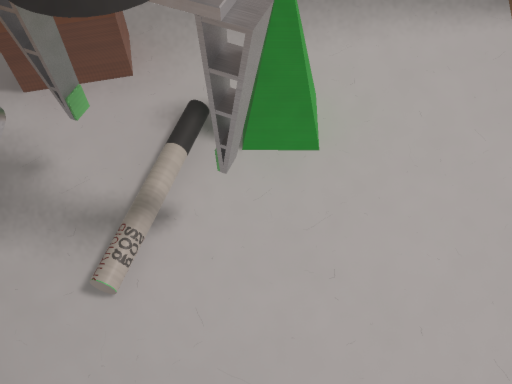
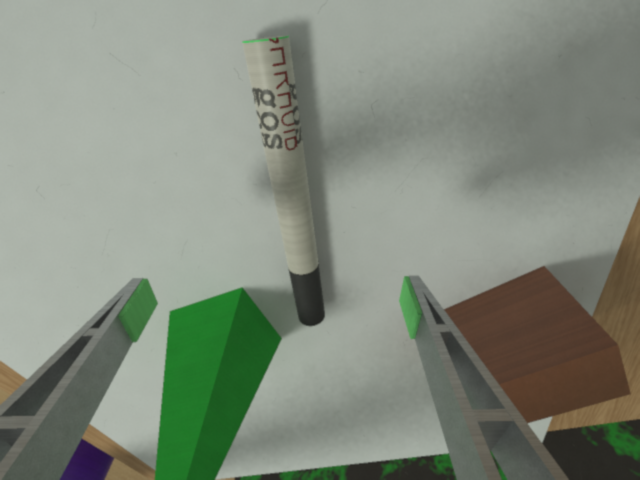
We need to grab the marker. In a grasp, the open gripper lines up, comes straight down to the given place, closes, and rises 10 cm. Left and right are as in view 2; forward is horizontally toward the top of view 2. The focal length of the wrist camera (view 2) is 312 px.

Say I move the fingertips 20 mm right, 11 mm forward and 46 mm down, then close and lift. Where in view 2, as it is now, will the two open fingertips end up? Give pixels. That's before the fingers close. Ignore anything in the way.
(234, 201) and (426, 200)

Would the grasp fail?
No

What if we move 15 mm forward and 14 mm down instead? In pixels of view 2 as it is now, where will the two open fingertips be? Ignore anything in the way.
(156, 233) and (398, 231)

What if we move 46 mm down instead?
(194, 222) and (379, 221)

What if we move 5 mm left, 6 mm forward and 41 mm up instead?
(49, 394) and (421, 389)

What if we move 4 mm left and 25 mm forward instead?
(114, 232) and (399, 230)
